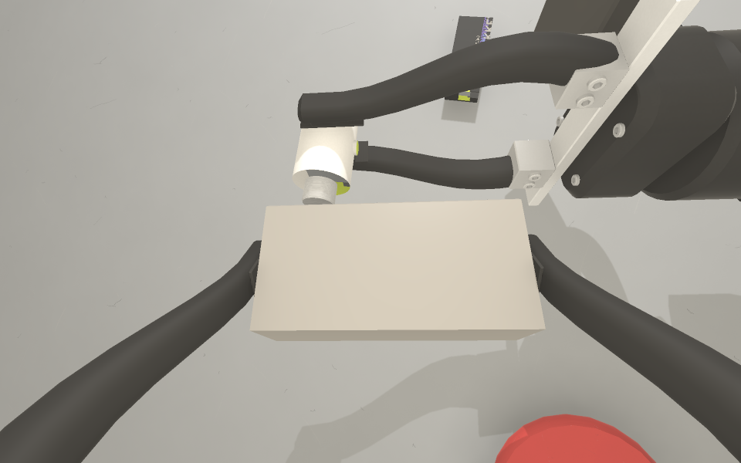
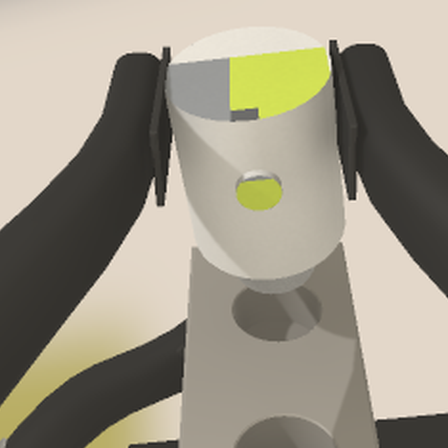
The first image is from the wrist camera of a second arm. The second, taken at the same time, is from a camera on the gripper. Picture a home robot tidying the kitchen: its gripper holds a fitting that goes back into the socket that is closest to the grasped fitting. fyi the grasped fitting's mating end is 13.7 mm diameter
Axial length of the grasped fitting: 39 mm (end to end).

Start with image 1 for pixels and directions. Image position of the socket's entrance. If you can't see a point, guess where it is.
x=321, y=221

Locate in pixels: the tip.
x=318, y=204

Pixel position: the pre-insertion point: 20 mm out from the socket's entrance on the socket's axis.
x=324, y=179

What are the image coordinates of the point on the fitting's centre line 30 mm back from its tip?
x=328, y=141

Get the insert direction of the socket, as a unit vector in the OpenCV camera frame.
[-0.01, 0.92, -0.40]

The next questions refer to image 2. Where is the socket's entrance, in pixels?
x=276, y=308

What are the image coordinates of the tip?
x=275, y=264

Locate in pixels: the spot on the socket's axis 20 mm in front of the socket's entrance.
x=273, y=212

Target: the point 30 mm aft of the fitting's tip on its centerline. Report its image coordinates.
x=254, y=121

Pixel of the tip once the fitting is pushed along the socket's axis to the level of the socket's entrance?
x=276, y=300

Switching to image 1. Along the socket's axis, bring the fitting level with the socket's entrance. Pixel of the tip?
x=316, y=221

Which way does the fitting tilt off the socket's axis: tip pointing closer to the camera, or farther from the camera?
Farther

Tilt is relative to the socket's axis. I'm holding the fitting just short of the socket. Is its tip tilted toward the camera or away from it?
Away from the camera.

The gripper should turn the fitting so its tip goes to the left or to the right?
So the tip goes to the right.

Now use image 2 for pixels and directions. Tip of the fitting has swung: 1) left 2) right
2

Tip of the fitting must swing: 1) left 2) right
1

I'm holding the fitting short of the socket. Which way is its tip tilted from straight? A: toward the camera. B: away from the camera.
B

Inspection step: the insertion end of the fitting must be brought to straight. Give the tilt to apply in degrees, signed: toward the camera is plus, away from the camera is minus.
6°
